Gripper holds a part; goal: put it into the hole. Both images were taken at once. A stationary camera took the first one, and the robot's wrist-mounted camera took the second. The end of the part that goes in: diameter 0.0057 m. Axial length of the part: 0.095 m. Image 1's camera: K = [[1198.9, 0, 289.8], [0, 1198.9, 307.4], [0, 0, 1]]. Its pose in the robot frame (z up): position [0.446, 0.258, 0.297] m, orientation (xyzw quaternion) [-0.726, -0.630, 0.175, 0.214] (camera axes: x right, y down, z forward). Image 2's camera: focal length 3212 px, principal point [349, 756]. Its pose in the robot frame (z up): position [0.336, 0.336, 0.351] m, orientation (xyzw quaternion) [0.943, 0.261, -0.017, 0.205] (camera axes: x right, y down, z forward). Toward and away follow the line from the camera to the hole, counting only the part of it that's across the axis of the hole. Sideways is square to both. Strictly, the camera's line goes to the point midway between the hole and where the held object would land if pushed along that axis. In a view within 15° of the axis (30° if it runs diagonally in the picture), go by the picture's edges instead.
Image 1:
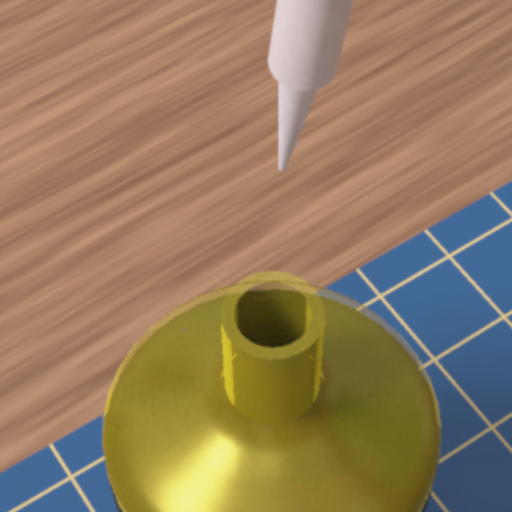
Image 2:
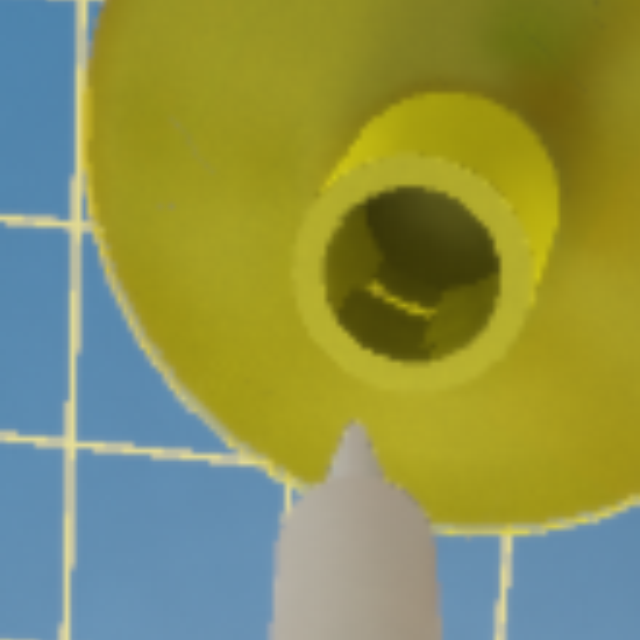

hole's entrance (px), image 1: [272, 314]
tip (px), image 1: [282, 167]
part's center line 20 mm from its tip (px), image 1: [299, 80]
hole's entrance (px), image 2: [412, 275]
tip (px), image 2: [355, 431]
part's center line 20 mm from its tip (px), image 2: [355, 531]
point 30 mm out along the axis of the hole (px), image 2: [355, 389]
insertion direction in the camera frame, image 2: [0.14, -0.38, 0.92]
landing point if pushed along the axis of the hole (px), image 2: [432, 270]
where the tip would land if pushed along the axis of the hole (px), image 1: [280, 318]
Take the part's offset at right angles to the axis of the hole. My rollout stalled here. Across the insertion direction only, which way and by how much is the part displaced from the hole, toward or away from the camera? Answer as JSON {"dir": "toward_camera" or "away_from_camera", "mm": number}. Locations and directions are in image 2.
{"dir": "toward_camera", "mm": 1.0}
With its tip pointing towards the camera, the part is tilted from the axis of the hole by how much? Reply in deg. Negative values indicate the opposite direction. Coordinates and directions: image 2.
-4.2
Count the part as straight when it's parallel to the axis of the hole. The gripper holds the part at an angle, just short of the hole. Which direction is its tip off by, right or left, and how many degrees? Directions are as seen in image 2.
Left, 6.8 degrees
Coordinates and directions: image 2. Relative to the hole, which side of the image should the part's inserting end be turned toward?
Right
